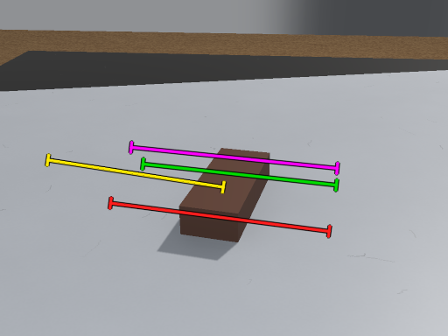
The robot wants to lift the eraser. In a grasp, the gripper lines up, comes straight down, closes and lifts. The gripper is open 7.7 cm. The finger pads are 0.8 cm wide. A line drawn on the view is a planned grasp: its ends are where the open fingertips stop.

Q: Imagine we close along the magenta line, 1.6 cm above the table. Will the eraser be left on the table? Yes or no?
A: Yes
